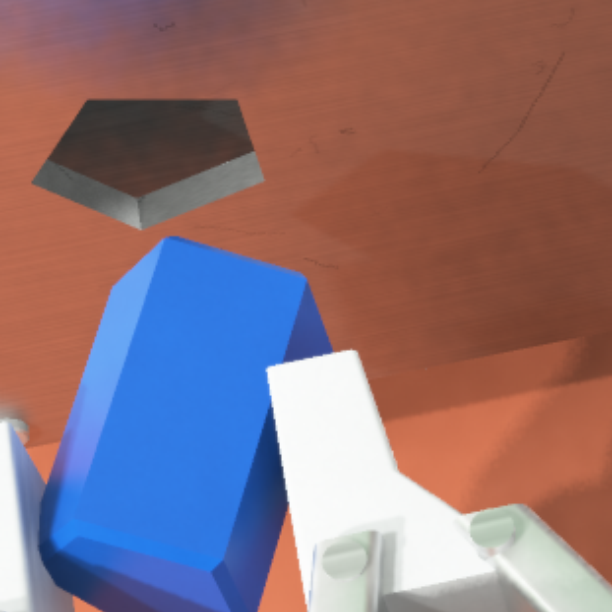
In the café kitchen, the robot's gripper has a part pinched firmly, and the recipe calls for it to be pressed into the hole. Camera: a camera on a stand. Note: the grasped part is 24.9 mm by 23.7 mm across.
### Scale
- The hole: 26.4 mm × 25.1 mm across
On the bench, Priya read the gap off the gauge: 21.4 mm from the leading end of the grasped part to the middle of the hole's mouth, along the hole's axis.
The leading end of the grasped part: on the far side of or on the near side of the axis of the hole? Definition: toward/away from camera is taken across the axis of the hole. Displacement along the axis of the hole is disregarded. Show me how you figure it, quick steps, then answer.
Leading end at [230, 293], hole at [153, 159]
Gap along the axis ≈ 21.4 mm
Pushed straight in, it lands at [204, 137]
Its miss has a component of 16.2 px to the near side
Scale that way ≈ 5.23 px/mm
Offset = 16.2 / 5.23 = 3.1 mm
=> Near side
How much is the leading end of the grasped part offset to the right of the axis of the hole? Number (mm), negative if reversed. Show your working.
Leading end at [230, 293], hole at [153, 159]
Gap along the axis ≈ 21.4 mm
Pushed straight in, it lands at [204, 137]
Its miss has a component of 54.7 px right
Scale that way ≈ 9.03 px/mm
Offset = 54.7 / 9.03 = 6.1 mm
=> +6.1
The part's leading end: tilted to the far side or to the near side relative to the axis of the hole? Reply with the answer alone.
Near side
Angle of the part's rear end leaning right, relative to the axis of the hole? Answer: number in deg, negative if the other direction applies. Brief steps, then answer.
Leading end at [230, 293]
30 mm back along its center line: [155, 533]
If it were straight, that would be at [267, 529]
The difference has a component of 112.1 px left
At about 9.69 px/mm, that's 112.1 / 9.69 = 11.6 mm
Its rear end leans asin(11.6 / 30) = 23° that way, so its leading end points right
=> -23
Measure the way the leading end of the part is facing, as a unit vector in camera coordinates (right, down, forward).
[0.16, -0.88, 0.44]
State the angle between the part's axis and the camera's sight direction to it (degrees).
62°
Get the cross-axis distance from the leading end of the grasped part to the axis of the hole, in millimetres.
6.8 mm
